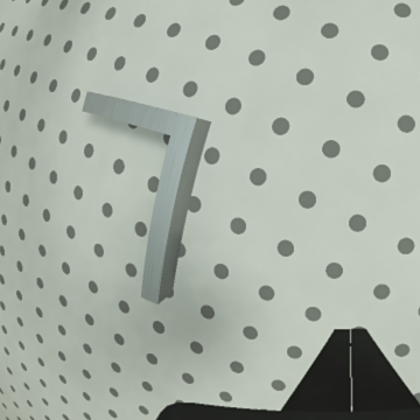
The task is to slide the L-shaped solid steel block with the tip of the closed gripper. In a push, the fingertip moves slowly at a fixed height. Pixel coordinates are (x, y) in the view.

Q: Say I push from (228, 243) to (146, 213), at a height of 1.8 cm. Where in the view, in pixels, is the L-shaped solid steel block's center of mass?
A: (154, 171)

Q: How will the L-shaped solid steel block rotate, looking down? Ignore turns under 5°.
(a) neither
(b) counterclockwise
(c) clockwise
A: c
